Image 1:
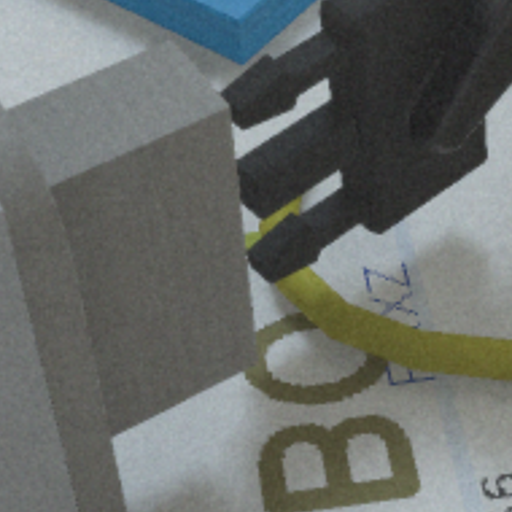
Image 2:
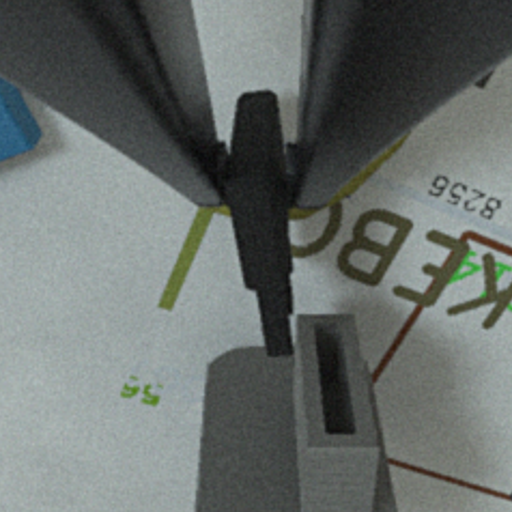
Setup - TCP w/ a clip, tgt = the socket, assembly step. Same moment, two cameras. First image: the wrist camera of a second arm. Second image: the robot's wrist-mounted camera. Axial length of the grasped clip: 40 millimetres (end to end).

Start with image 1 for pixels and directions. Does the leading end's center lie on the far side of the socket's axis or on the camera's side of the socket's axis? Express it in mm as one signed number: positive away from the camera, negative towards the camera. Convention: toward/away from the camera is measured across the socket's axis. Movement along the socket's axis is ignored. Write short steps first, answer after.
Image 1: leading end at [245, 193], socket at [219, 208]
Image 2: leading end at [281, 307], socket at [333, 373]
Let g be the gap along the axis, d the offset away from image 1's camera, and s the offset downward in image 1
s ≈ -0.3 mm
In image 1 it looks 4.0 mm out along the axis: 0.96 g - 0.28 d = 4.0
In image 2 it looks -11.9 mm across the axis (right is positive): -0.74 d + 0.67 s = -11.9
Solving: g = 8.8 mm, d = 15.8 mm
Final answer: 15.8

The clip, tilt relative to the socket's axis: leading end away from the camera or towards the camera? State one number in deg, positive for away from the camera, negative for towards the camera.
-4

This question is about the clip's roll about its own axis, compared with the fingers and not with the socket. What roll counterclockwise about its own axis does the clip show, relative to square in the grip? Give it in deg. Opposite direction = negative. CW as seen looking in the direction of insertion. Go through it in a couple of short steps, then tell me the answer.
Across its leading end, its midline runs from [233, 183] to [257, 203]
Square in the fingers, that would run from [233, 183] to [257, 203]
So it's rolled about 0°
Final answer: 0

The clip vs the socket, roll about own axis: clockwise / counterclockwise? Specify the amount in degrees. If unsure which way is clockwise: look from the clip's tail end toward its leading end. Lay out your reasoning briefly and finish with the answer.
Across its leading end, its midline runs from [233, 183] to [257, 203]
Matched to the socket, that would run from [233, 182] to [257, 204]
So it's rolled about 2° clockwise
Final answer: clockwise, 2 degrees

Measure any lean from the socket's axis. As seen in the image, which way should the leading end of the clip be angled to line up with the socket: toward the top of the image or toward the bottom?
top
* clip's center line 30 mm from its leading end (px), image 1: [415, 82]
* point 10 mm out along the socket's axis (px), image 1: [290, 175]
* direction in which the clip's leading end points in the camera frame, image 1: [-0.79, 0.47, -0.40]
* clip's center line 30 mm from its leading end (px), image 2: [260, 179]
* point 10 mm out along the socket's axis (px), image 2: [335, 334]
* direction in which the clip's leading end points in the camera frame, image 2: [0.11, 0.79, 0.61]
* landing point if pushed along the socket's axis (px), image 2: [280, 340]
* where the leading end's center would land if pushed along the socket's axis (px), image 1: [187, 220]
